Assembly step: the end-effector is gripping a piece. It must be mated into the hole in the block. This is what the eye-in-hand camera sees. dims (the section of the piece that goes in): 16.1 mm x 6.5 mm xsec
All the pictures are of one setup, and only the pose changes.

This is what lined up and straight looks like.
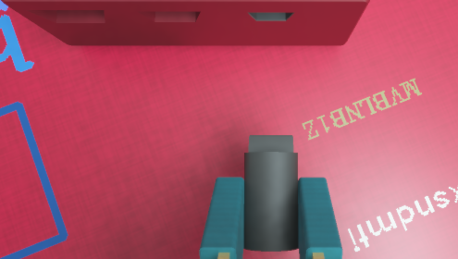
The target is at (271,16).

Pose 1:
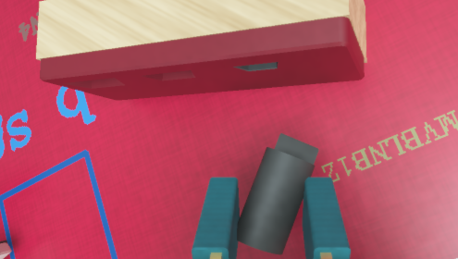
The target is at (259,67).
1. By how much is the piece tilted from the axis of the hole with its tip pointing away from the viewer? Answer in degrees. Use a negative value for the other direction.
-1
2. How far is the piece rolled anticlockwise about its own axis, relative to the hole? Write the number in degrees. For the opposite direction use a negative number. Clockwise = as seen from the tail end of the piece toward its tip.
-38
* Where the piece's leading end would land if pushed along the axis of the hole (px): (296,68)

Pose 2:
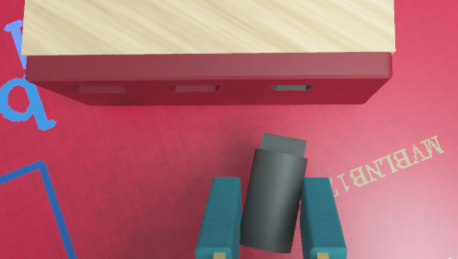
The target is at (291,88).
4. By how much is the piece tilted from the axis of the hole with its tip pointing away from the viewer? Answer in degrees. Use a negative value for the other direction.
0
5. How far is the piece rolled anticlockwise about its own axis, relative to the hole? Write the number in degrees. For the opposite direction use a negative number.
-2
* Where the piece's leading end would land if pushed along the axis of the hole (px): (284,87)

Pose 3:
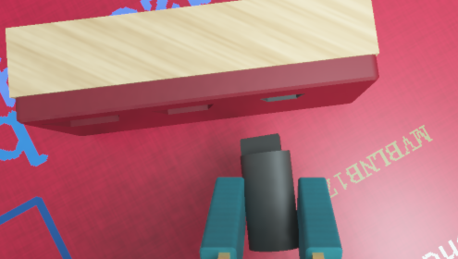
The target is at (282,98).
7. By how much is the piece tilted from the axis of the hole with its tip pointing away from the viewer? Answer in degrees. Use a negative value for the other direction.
0
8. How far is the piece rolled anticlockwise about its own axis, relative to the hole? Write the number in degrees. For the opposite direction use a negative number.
27
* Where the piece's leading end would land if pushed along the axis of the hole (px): (258,98)

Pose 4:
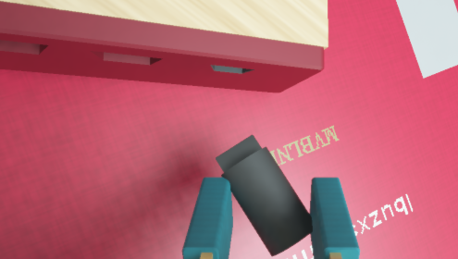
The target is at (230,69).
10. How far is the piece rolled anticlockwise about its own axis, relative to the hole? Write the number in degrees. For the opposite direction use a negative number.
21
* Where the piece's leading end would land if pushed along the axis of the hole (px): (235,65)

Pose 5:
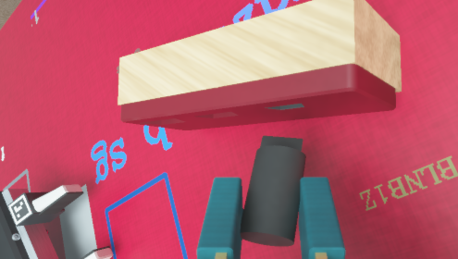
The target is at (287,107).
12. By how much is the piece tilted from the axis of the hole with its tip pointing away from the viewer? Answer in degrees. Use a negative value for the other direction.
27
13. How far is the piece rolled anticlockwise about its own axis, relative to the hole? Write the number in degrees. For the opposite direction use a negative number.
-26
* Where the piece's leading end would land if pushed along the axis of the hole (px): (283,106)

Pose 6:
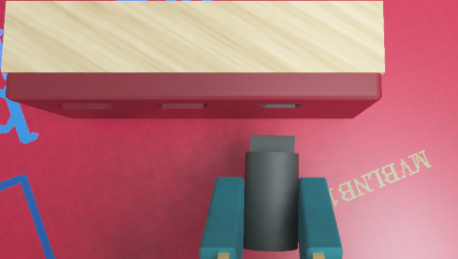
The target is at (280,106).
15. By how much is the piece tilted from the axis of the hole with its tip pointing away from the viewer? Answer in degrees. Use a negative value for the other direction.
0
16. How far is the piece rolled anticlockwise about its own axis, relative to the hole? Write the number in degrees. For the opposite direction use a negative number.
0
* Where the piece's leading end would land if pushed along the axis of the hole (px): (272,105)

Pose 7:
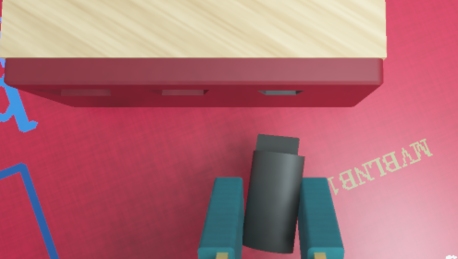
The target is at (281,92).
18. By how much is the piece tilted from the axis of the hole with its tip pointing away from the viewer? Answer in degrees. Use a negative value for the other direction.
0
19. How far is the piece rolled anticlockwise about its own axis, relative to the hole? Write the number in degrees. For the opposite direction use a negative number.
19
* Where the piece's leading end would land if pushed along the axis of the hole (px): (280,92)
